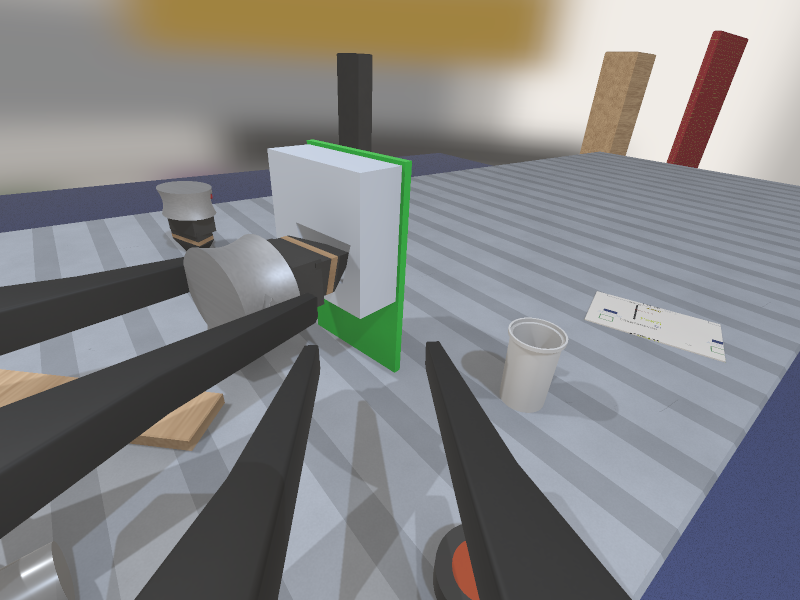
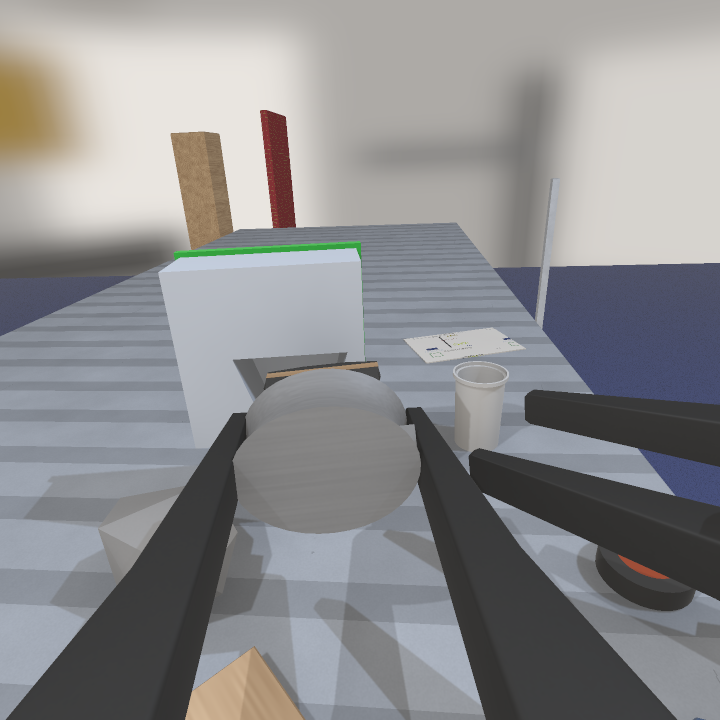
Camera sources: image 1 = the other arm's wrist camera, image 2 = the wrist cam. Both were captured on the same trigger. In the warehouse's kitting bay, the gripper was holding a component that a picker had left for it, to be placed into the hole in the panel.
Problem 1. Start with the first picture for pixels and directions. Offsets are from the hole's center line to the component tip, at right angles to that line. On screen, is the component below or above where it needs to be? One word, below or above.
below
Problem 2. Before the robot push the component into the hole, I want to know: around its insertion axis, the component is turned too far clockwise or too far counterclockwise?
Too far counterclockwise
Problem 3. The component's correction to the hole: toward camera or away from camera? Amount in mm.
Away from camera, 12.0 mm.
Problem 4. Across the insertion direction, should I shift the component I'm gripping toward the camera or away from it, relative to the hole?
I should shift it away from the camera.
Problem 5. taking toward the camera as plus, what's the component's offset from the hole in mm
+12.0 mm
